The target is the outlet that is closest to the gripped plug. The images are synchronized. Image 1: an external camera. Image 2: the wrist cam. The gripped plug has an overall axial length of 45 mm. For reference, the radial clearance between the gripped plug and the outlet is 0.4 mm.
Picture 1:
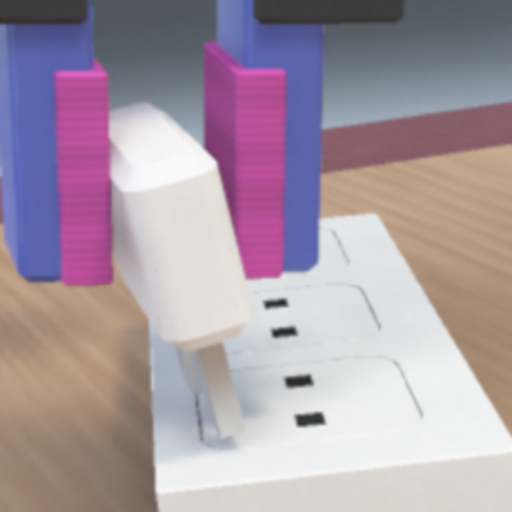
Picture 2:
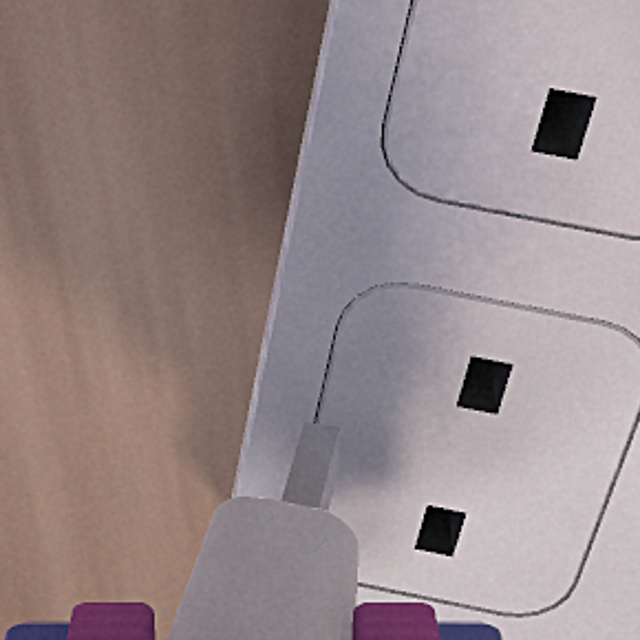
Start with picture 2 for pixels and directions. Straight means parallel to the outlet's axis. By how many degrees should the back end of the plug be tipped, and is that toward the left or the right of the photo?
8°, toward the right.

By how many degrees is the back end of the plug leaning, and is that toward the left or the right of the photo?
8°, toward the left.

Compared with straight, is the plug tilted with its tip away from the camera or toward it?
It's tilted with its tip toward the camera.

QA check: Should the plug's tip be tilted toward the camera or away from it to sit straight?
The tip should be tilted 3° away from the camera.

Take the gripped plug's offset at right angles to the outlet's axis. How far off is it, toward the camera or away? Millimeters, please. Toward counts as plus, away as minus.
-6 mm

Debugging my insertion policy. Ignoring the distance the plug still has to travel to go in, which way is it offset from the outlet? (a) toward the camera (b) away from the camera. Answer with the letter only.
b

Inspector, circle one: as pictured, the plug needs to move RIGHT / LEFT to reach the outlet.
Right

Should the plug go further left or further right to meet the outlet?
right

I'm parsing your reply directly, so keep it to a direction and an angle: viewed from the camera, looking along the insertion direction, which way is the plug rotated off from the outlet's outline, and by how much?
counterclockwise 9°

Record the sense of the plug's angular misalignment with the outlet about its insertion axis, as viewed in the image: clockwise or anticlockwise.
anticlockwise

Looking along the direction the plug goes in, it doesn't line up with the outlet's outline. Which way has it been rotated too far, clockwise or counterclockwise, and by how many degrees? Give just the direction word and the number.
counterclockwise 9
